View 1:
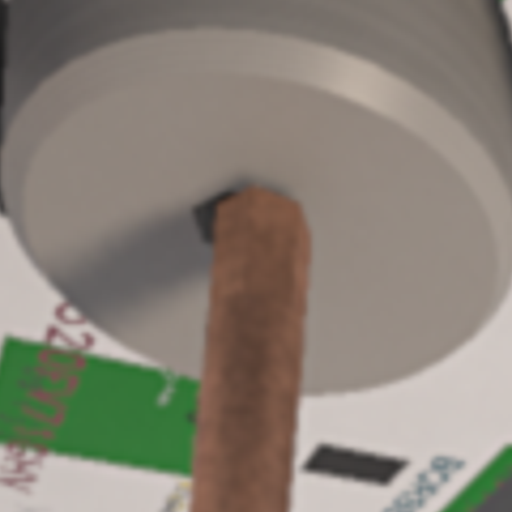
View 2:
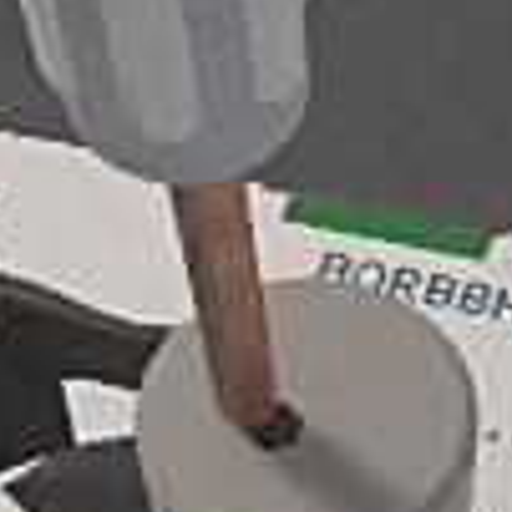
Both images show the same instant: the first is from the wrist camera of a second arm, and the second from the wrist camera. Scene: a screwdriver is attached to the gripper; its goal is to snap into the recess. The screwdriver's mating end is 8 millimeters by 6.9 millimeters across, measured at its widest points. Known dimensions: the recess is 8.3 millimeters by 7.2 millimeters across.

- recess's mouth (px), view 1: (238, 225)
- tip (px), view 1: (266, 216)
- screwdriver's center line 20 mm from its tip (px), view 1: (246, 438)
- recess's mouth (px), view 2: (273, 425)
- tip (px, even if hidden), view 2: (248, 406)
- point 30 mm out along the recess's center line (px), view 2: (251, 260)
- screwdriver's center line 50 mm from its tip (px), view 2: (193, 113)
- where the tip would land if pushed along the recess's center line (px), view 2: (249, 411)
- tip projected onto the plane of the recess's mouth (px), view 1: (266, 204)
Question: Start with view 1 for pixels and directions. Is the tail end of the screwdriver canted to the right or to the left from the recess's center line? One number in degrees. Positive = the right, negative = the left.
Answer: -3
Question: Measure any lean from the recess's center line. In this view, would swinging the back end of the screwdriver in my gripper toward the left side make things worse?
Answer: Yes
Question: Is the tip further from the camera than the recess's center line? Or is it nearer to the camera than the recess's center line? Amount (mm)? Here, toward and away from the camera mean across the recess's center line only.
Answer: nearer, 3.0 mm
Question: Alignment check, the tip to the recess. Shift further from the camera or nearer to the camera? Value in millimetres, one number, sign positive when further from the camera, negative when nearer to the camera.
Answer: 3.0
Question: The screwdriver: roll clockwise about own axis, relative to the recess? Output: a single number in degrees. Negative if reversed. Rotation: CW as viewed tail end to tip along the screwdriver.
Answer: -5
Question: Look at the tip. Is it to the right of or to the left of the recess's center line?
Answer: right
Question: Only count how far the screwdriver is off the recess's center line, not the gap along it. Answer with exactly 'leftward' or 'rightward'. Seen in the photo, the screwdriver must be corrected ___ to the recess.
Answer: leftward
